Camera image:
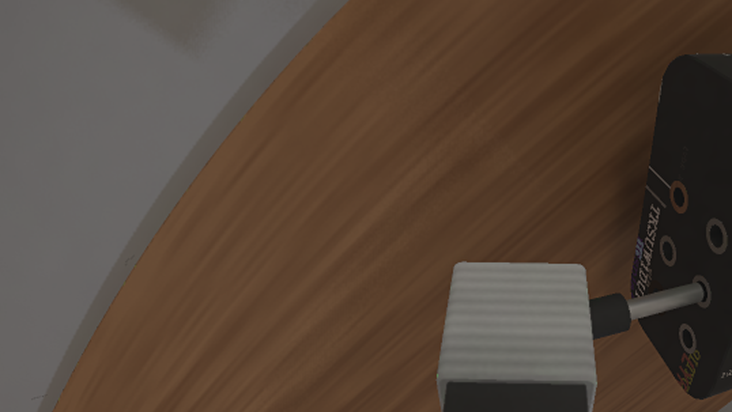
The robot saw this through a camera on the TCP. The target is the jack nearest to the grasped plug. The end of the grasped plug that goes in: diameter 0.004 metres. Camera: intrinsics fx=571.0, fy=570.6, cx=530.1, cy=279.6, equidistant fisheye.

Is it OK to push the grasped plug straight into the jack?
Yes. It's lined up and straight, so push it straight in.
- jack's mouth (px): (701, 291)
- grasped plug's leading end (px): (700, 291)
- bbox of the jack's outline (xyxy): [695, 280, 707, 302]
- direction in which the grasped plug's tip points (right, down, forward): [0.94, -0.21, 0.26]
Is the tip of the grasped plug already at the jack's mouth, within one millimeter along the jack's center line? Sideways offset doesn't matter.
yes
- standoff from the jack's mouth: 0.2 mm
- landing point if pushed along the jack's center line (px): (700, 291)
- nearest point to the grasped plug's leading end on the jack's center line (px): (700, 291)
